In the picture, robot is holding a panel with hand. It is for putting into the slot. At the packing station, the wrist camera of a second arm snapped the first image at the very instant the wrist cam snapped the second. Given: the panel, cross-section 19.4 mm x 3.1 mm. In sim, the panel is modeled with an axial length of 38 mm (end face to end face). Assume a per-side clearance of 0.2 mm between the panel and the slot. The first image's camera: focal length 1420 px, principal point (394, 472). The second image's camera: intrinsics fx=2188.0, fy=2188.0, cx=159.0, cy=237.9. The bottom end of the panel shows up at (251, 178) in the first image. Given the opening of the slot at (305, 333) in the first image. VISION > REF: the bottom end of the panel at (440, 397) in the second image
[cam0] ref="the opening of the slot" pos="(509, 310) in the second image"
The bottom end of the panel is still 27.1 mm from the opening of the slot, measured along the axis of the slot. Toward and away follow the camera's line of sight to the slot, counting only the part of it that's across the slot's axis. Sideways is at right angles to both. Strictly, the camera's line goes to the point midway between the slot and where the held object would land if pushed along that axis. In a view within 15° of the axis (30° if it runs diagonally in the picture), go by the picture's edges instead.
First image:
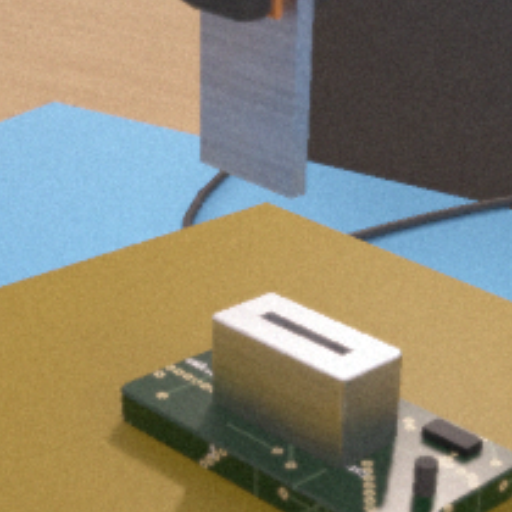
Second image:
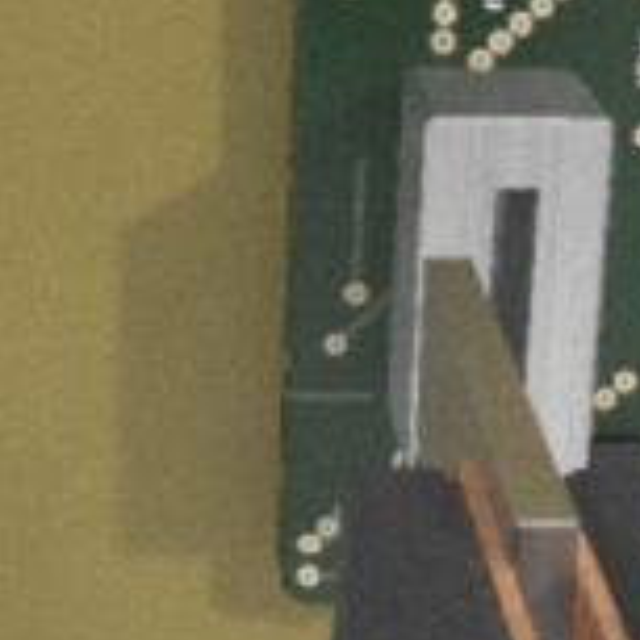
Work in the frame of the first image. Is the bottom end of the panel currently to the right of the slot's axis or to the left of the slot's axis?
Left
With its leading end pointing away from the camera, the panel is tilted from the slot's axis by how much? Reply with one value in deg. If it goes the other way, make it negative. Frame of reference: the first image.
1
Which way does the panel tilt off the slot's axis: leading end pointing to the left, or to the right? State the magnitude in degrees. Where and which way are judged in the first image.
Left, 1°
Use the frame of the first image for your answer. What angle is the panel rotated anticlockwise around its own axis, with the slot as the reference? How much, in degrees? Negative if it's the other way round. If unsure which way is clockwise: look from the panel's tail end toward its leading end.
1
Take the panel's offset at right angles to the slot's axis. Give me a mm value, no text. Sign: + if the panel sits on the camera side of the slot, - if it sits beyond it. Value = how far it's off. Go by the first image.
3.6
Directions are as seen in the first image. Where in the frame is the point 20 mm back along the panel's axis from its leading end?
(254, 44)
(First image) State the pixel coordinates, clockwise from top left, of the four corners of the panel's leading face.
(200, 162), (214, 158), (305, 194), (290, 199)
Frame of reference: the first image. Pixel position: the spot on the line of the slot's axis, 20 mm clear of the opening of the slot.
(309, 216)
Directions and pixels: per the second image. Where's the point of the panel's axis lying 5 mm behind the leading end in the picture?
(450, 428)
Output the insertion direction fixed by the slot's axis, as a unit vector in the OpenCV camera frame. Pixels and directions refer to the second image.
[0.00, -0.31, 0.95]
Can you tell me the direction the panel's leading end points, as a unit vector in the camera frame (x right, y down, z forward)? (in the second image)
[0.00, -0.32, 0.95]
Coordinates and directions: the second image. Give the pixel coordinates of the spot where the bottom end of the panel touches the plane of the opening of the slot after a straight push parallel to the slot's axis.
(397, 263)
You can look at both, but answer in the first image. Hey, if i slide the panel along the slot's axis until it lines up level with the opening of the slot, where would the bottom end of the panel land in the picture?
(250, 341)
